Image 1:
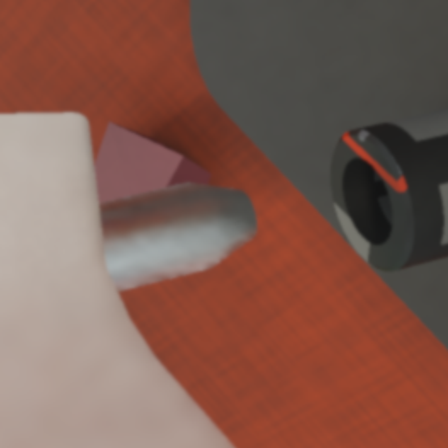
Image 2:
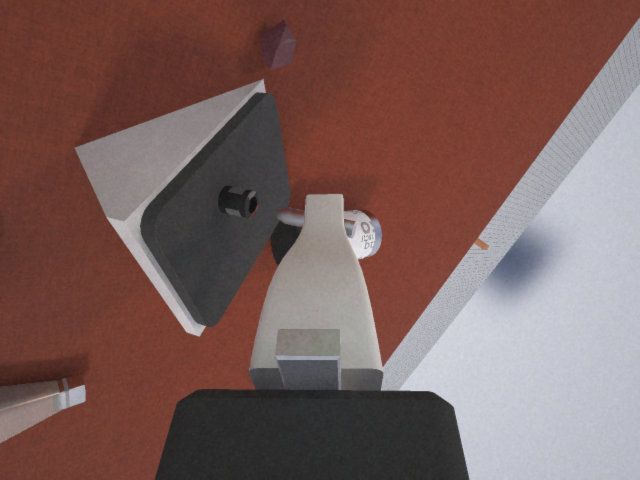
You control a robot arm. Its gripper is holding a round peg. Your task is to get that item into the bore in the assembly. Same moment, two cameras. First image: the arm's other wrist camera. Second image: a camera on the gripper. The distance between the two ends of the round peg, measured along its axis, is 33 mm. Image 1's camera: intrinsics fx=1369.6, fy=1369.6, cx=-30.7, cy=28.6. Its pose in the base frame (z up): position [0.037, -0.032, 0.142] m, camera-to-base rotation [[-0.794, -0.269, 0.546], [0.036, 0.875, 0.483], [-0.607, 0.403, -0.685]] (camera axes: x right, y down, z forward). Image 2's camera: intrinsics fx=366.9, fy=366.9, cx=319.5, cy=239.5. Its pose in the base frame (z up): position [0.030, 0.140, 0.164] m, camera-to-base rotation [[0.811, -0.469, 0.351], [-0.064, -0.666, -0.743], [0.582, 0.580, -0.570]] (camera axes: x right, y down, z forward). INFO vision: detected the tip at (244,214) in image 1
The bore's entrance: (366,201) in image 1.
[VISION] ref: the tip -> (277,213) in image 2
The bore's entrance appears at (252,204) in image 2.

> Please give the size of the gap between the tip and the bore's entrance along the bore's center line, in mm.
11.4

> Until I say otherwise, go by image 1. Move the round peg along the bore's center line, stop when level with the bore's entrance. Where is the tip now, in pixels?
(370,183)

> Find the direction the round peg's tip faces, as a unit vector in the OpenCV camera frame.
[0.95, -0.18, 0.26]

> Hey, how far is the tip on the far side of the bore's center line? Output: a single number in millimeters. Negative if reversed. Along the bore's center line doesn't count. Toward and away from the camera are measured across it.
-1.3

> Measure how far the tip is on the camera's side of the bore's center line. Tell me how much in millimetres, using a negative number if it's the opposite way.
1.3

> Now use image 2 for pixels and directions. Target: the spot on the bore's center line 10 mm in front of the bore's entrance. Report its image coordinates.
(274,209)

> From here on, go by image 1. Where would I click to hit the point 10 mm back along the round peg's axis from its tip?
(129,241)

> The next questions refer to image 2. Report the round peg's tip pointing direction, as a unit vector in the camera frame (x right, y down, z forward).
[-0.94, -0.21, 0.27]

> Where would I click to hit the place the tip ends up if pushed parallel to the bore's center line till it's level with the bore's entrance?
(253,208)

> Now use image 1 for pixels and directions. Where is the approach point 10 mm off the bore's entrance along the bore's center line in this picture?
(258,227)

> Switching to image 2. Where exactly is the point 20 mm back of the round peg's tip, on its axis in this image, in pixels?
(322,223)
